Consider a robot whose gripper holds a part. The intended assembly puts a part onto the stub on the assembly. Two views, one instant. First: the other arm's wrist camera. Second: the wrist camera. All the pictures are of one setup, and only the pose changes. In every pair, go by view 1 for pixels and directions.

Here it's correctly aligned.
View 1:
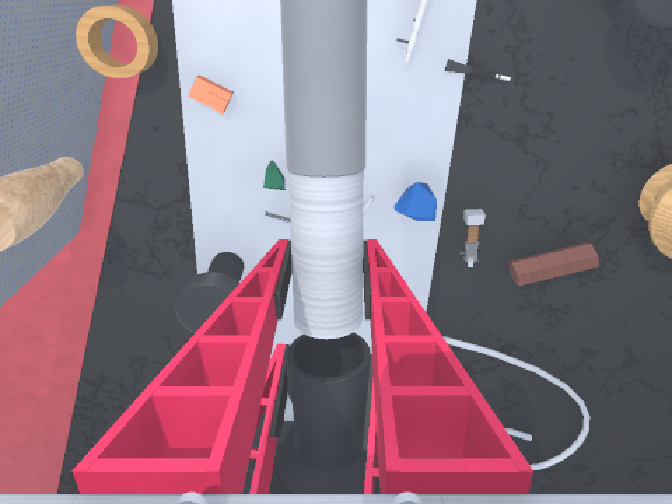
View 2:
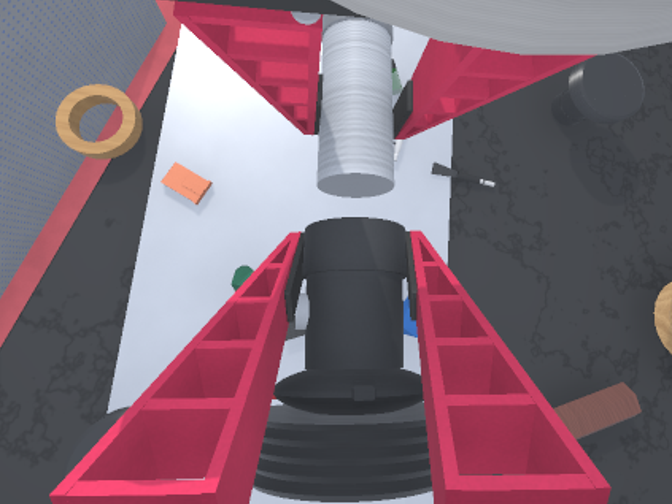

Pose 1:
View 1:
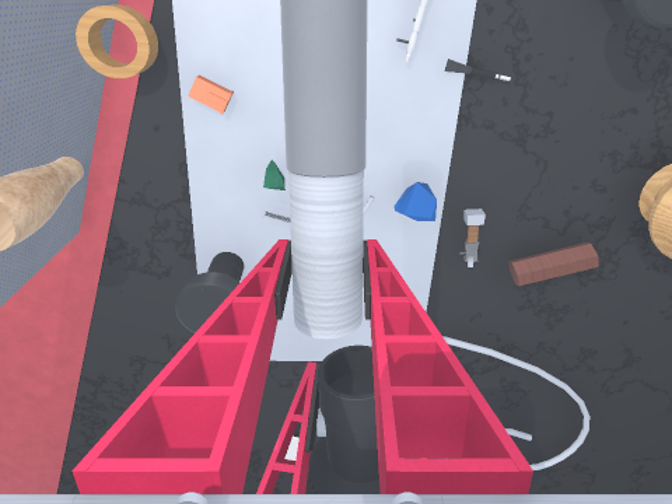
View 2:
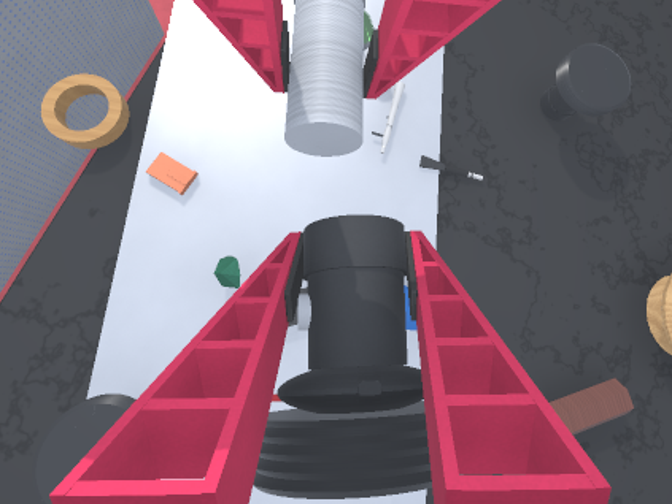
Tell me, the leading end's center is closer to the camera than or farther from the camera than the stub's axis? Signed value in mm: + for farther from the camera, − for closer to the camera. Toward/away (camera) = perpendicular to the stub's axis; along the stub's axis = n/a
6.1
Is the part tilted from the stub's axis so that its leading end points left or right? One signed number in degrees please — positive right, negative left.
-2
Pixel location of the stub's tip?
(328,317)
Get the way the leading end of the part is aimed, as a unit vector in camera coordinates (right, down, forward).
[-0.04, -0.97, -0.23]

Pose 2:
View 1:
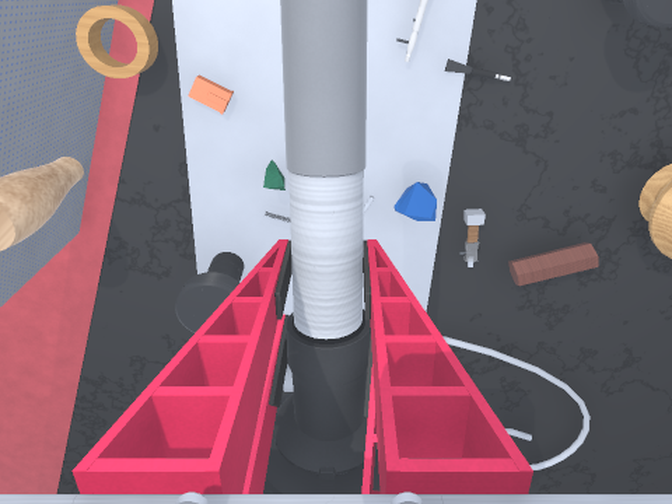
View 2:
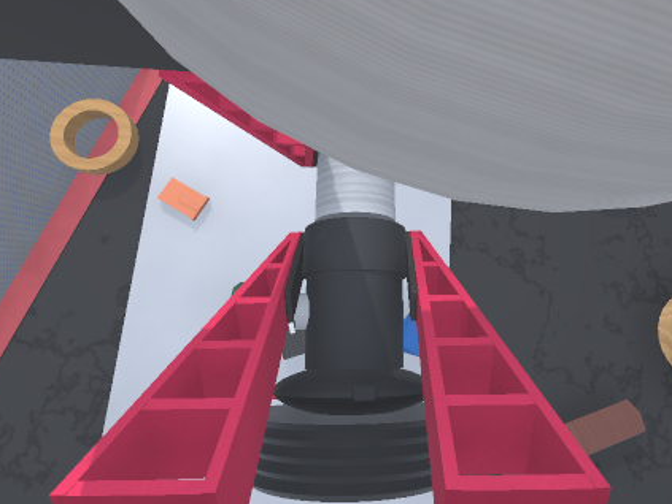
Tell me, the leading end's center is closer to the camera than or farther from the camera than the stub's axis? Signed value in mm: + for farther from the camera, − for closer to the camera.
0.9
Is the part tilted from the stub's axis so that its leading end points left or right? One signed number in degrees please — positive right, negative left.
0
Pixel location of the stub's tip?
(328,317)
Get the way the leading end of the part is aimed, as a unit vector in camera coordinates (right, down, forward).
[0.00, -0.97, -0.23]

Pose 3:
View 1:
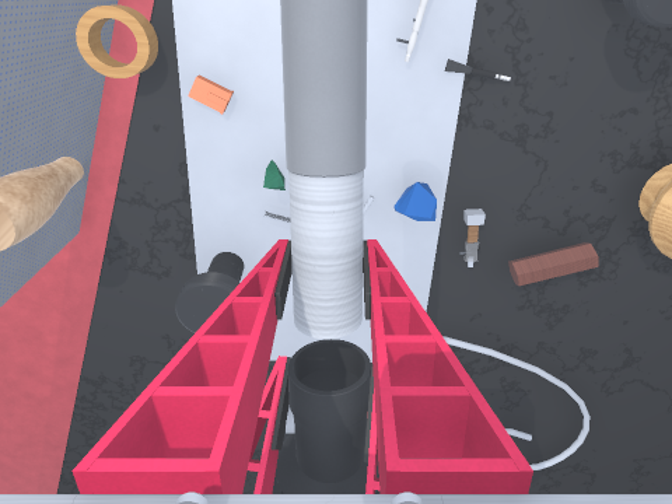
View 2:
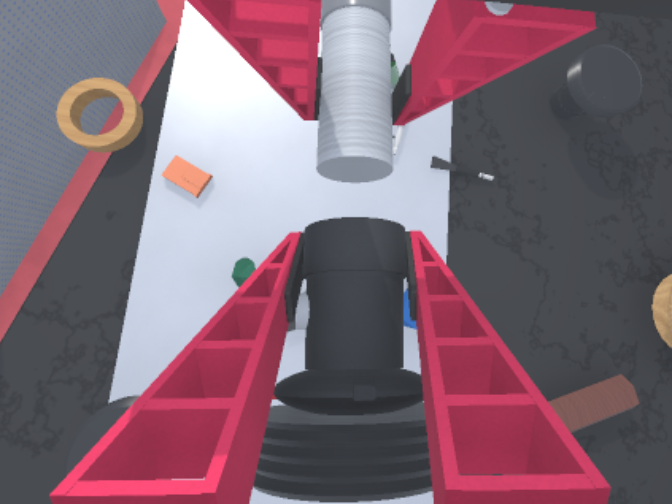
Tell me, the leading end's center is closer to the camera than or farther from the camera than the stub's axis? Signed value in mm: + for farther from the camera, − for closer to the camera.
0.1
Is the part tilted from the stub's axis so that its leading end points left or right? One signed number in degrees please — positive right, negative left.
0
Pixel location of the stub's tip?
(328,317)
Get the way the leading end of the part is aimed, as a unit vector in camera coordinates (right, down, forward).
[0.00, -0.97, -0.23]

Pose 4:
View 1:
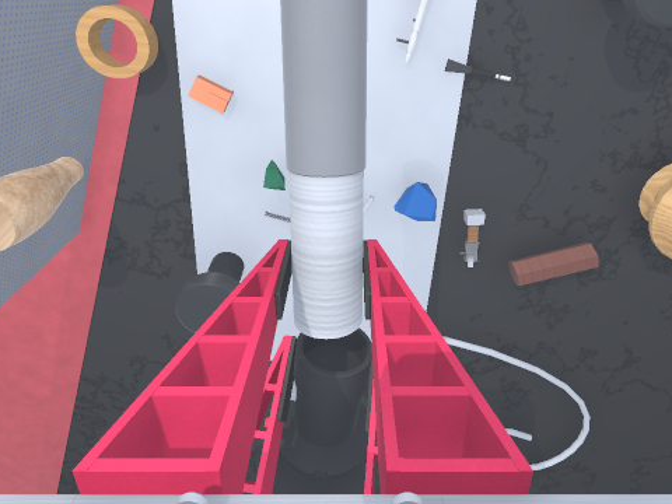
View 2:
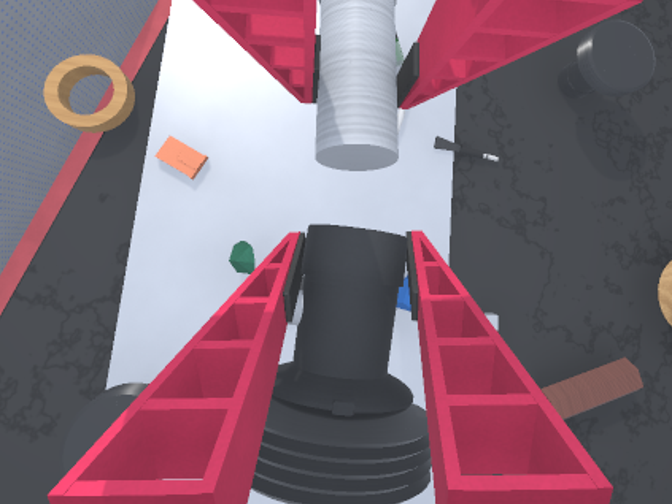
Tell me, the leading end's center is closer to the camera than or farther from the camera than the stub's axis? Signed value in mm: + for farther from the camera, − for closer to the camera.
11.7
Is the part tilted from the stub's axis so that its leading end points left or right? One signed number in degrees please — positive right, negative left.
7
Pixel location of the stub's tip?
(328,317)
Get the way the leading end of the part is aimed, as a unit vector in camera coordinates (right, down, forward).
[0.12, -0.93, -0.34]
